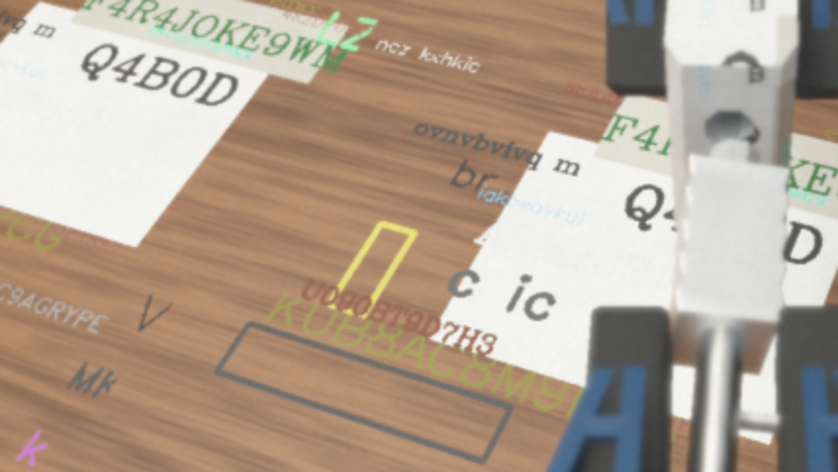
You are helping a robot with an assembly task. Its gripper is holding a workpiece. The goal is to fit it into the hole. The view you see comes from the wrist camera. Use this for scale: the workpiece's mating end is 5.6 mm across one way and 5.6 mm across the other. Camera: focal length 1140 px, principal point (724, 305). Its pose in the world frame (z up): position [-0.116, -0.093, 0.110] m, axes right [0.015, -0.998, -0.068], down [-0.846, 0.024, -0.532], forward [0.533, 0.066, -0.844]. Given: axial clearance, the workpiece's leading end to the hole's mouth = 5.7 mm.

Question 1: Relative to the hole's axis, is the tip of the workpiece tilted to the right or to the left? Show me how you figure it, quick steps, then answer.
Tip at (735, 154)
30 mm back along its center line: (718, 380)
If it were straight, that would be at (730, 362)
The difference has a component of 11.9 px to the left
At about 9.65 px/mm, that's 11.9 / 9.65 = 1.2 mm
Its rear end leans asin(1.2 / 30) = 2° that way, so its tip points to the right
Answer: right
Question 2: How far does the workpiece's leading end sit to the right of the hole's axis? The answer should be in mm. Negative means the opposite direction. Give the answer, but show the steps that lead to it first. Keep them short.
Tip at (735, 154), hole at (729, 129)
Gap along the axis ≈ 5.7 mm
Pushed straight in, it lands at (735, 120)
Its miss has a component of 6.3 px to the right
Scale that way ≈ 8.21 px/mm
Offset = 6.3 / 8.21 = 0.8 mm
Answer: 0.8
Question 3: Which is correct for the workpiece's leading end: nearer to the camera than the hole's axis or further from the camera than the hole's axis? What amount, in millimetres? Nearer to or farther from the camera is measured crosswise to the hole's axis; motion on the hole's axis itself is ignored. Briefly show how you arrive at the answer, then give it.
Tip at (735, 154), hole at (729, 129)
Gap along the axis ≈ 5.7 mm
Pushed straight in, it lands at (735, 120)
Its miss has a component of 8.8 px nearer to the camera
Scale that way ≈ 6.05 px/mm
Offset = 8.8 / 6.05 = 1.5 mm
Answer: nearer, 1.5 mm
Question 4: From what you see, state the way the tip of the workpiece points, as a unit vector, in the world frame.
[1.00, -0.05, 0.03]
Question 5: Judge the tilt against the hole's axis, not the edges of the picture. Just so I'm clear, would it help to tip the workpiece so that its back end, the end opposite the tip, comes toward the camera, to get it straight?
Yes
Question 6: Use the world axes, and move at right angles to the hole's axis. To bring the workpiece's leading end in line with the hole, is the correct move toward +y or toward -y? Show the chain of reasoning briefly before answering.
Move to the right ≈ -0.8 mm, along [-0.01, -1.00, -0.08]
Move further from the camera ≈ 1.5 mm, along [-0.10, 0.08, -0.99]
y: -0.8 × -1.0 + 1.5 × 0.08 = 0.9 mm
Answer: +y
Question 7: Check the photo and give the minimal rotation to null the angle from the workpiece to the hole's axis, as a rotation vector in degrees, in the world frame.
[0, 7, 3]
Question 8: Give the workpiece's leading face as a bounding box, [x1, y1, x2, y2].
[711, 138, 759, 169]
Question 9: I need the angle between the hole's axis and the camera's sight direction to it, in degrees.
43°
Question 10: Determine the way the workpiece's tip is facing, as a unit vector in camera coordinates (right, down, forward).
[0.06, -0.86, 0.51]
